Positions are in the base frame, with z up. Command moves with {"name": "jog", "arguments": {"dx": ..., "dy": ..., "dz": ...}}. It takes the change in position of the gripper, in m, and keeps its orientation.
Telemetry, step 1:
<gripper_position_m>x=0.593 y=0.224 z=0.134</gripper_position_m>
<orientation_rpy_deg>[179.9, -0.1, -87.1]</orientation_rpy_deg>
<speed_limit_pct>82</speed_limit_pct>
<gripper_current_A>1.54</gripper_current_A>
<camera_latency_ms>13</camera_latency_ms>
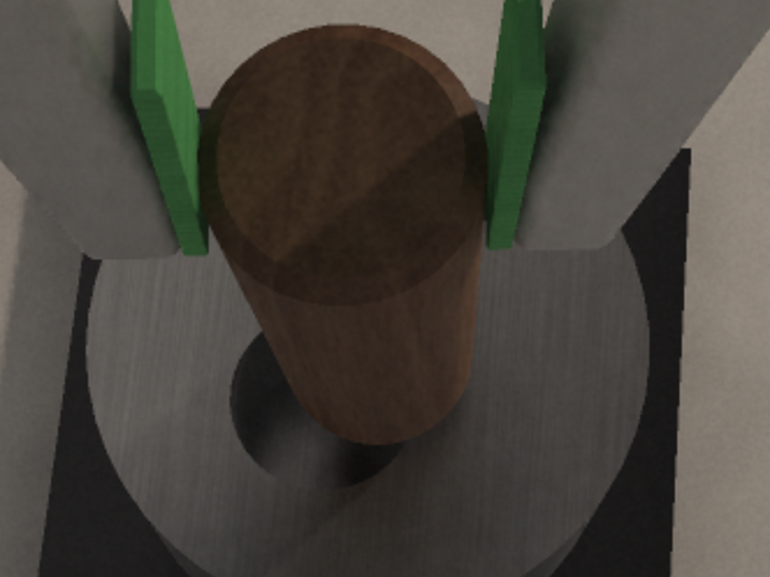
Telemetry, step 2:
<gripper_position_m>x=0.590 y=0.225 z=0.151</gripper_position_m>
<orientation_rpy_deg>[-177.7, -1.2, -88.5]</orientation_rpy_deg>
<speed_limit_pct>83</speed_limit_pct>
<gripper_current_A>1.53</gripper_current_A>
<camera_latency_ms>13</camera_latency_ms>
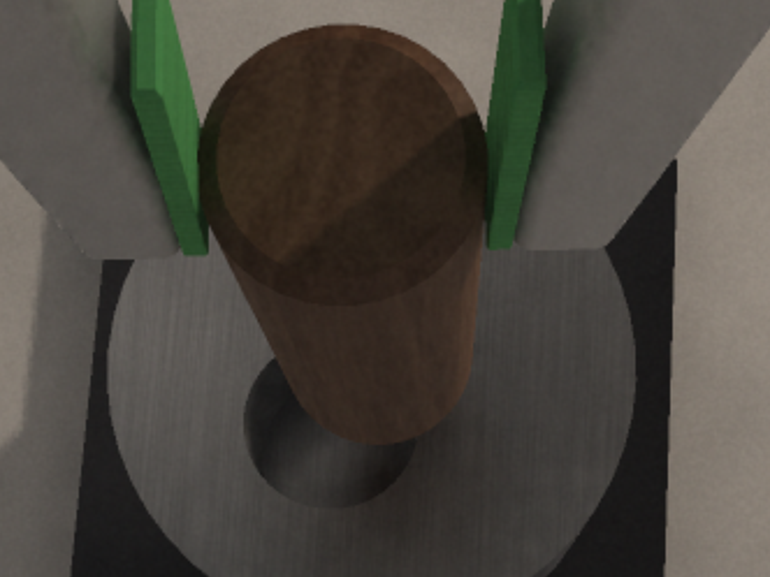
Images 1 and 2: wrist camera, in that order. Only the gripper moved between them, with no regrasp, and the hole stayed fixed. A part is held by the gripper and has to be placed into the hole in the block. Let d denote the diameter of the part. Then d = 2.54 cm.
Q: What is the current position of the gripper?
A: x=0.590 y=0.225 z=0.151
